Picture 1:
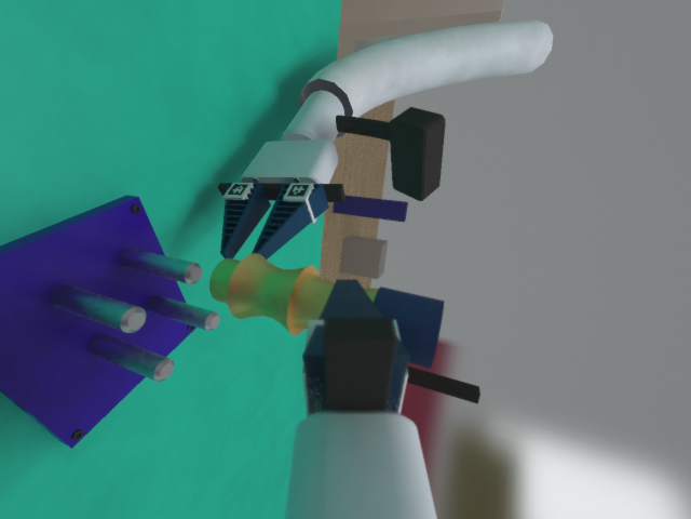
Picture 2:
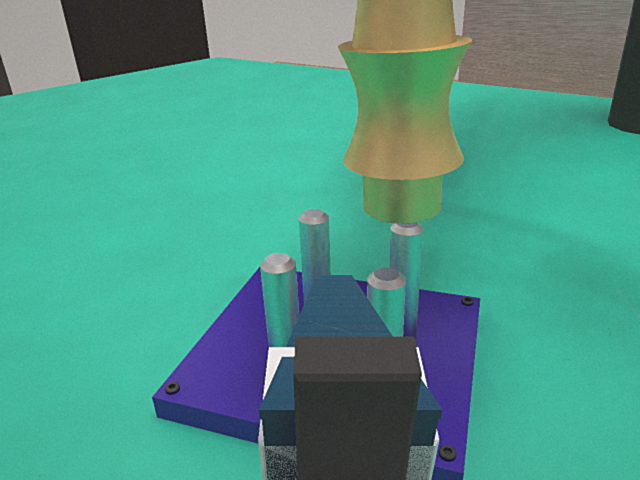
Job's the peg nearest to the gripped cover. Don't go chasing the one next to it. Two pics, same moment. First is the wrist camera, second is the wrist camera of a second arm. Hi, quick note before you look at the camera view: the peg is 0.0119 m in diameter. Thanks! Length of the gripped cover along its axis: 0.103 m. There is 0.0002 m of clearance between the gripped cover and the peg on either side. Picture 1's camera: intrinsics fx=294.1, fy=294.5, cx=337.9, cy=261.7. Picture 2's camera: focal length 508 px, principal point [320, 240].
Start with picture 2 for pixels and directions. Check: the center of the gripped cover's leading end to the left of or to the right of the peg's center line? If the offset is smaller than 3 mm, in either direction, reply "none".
Right
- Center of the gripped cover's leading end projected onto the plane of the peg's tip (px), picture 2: [398, 271]
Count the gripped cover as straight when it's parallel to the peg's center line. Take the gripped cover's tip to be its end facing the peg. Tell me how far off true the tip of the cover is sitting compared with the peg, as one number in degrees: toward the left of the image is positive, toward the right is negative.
-2°
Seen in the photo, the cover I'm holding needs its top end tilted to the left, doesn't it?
No
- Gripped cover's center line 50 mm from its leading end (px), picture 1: [315, 302]
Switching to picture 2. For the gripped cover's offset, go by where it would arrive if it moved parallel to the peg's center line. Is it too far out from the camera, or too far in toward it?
Too far out from the camera, 1.5 mm.
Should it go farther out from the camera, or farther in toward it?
Farther in toward the camera, 1.5 mm.
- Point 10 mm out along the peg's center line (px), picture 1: [211, 278]
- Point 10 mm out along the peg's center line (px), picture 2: [387, 245]
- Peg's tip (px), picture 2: [386, 273]
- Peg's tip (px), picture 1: [196, 274]
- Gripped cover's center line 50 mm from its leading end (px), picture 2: [403, 19]
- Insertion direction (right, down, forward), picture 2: [0.04, 0.88, 0.47]
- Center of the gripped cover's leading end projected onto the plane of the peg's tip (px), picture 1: [191, 271]
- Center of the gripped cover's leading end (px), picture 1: [225, 279]
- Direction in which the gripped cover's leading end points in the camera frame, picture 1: [-0.93, -0.19, 0.30]
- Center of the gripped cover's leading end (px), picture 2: [401, 207]
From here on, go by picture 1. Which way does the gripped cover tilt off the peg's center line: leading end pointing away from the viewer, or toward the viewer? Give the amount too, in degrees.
Toward, 1°
